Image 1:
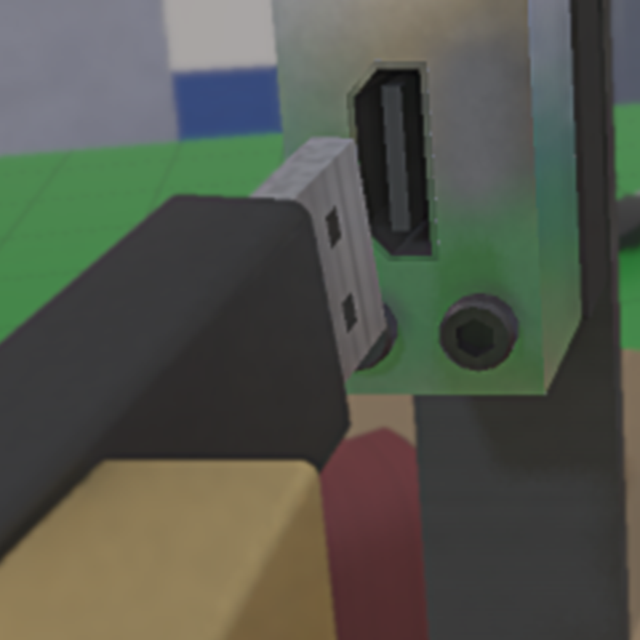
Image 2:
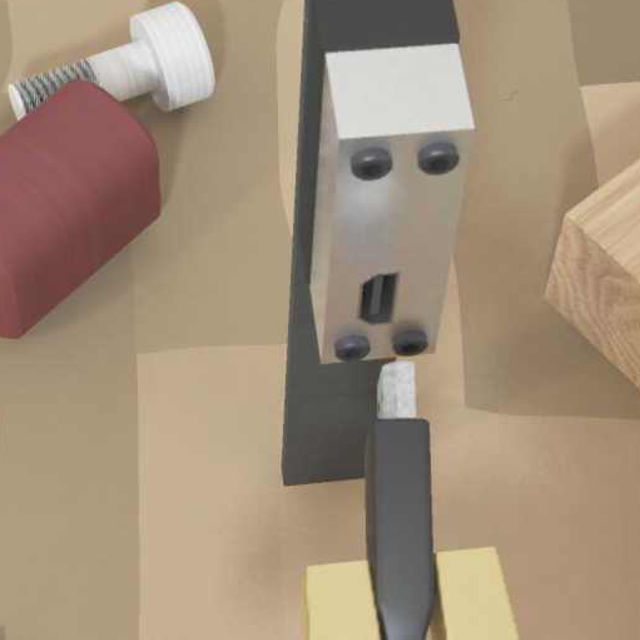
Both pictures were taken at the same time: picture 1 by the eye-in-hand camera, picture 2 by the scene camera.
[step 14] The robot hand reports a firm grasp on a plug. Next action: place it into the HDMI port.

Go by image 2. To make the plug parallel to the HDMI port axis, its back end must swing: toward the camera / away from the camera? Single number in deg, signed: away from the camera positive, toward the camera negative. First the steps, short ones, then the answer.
If it were straight, the plug would be seen about 62° from end-on
It's seen about 73° from end-on
Its back end leans 73 - 62 = 11° away from the camera, so its tip points toward the camera
Final answer: -11

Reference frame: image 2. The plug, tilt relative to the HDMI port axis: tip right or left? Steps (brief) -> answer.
Tip at (394, 374)
30 mm back along its center line: (399, 572)
If it were straight, that would be at (425, 558)
The difference has a component of 27.6 px left
At about 6.96 px/mm, that's 27.6 / 6.96 = 4.0 mm
Its back end leans asin(4.0 / 30) = 8° that way, so its tip points right
Final answer: Right

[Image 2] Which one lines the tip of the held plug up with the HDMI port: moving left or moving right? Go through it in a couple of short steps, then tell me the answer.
Tip at (394, 374), HDMI port at (377, 299)
Gap along the axis ≈ 12.8 mm
Pushed straight in, it lands at (382, 301)
Its miss has a component of 4.8 px right
Scale that way ≈ 6.55 px/mm
Offset = 4.8 / 6.55 = 0.7 mm
Final answer: Left

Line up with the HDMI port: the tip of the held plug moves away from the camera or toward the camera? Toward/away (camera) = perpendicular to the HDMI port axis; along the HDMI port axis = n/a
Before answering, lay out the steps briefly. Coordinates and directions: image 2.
Image 2: tip at (394, 374), HDMI port at (377, 299)
Image 1: tip at (338, 231), HDMI port at (392, 162)
Let g be the gap along the axis, d the offset away from image 2's camera, and s the offset to the right in image 2
s ≈ 0.7 mm
In image 2 it looks 11.5 mm out along the axis: 0.87 g + 0.5 d = 11.5
In image 1 it looks 1.1 mm across the axis (down is positive): 0.84 d + 0.54 s = 1.1
Solving: g = 12.7 mm, d = 0.9 mm
Final answer: Toward
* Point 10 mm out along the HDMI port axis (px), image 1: (341, 207)
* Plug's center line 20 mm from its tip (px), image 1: (153, 442)
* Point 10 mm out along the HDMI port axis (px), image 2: (386, 356)
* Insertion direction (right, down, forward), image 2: [-0.14, -0.85, 0.50]
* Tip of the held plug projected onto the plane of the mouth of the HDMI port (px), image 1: (404, 171)

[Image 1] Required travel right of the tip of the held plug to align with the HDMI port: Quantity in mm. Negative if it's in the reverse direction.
-0.8
